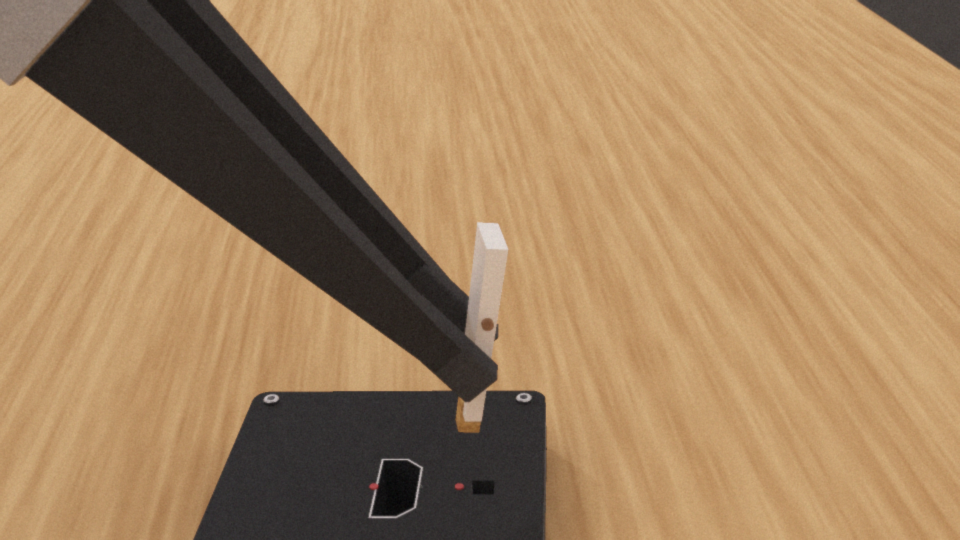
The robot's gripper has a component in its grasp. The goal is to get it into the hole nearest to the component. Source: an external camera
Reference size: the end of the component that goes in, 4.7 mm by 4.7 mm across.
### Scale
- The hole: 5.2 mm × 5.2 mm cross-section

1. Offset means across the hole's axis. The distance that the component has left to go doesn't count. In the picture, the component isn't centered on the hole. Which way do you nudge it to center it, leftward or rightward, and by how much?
Rightward, 3 mm
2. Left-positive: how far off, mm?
3 mm
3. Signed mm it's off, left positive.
3 mm
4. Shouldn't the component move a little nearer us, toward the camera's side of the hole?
Yes
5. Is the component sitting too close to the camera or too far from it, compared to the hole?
Too far
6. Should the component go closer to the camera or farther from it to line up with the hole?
Closer
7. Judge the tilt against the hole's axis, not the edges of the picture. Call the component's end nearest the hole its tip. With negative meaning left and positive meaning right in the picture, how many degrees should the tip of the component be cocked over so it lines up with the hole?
9.1°
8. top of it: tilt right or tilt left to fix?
left
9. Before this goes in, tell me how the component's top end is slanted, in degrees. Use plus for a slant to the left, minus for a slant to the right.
-9.1°
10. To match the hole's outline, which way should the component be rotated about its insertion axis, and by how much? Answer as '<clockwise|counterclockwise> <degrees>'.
clockwise 12.1
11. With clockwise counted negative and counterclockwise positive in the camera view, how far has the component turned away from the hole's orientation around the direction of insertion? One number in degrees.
+12.1°
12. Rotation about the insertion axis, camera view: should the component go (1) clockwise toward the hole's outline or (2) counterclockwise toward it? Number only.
1
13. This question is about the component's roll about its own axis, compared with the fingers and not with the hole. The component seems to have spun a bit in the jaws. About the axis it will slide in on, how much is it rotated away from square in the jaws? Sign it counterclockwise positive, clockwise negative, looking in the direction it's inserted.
10.1°
